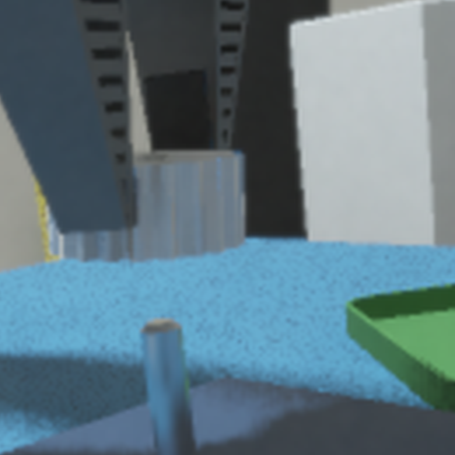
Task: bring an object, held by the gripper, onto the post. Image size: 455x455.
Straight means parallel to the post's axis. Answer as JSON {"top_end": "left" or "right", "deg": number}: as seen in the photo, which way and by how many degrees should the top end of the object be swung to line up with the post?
{"top_end": "left", "deg": 4.1}
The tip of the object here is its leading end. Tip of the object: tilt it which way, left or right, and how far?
4.1° to the right
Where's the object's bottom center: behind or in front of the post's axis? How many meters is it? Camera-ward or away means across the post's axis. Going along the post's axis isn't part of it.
Hard to tell from this view: probably between 0.0080 m in front and 0.0080 m behind. I'd look again from closer, or from another side.
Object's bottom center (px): (147, 246)
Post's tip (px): (159, 320)
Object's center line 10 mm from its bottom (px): (144, 197)
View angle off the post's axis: 79.0 deg
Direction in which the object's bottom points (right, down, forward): [0.06, 0.96, 0.29]
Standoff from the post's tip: 0.0159 m
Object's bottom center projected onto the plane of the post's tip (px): (156, 320)
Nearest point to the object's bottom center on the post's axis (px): (150, 246)
